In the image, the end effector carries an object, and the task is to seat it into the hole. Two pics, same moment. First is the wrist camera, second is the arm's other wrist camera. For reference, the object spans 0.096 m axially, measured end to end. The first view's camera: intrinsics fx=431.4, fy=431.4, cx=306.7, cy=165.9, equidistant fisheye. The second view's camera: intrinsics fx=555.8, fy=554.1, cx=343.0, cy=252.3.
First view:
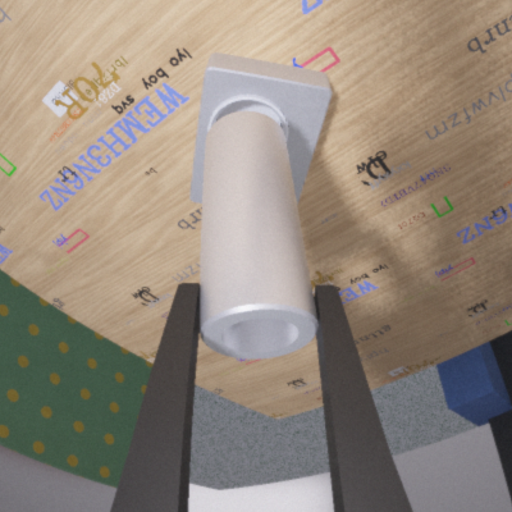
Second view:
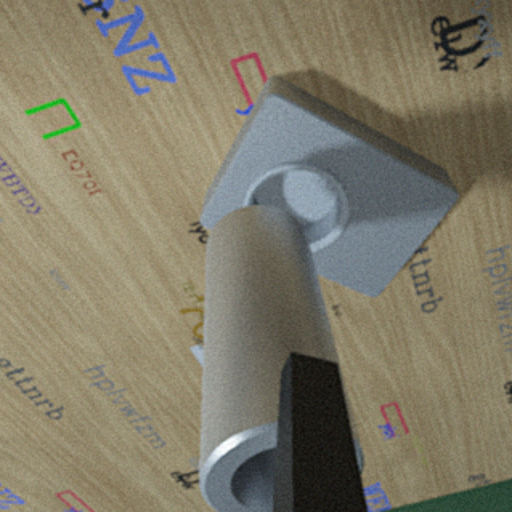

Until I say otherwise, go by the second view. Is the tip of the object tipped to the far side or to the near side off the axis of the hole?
far side
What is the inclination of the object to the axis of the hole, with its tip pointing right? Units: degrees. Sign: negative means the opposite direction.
-5
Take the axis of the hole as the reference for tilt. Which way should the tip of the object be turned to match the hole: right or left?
Right
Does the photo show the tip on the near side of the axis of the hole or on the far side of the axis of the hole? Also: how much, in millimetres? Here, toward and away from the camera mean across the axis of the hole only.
5.2 mm to the near side
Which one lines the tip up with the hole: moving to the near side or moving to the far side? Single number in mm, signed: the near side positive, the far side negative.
-5.2
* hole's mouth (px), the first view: [248, 133]
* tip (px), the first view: [245, 144]
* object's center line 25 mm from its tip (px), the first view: [247, 181]
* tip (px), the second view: [258, 249]
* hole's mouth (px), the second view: [297, 212]
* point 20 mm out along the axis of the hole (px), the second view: [298, 238]
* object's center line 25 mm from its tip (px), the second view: [263, 290]
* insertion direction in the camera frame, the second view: [-0.09, -0.59, 0.80]
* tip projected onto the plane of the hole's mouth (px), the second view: [261, 201]
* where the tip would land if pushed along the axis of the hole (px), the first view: [248, 108]
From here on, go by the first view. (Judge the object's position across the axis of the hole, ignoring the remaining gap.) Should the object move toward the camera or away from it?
away
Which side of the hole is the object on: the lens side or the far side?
the lens side
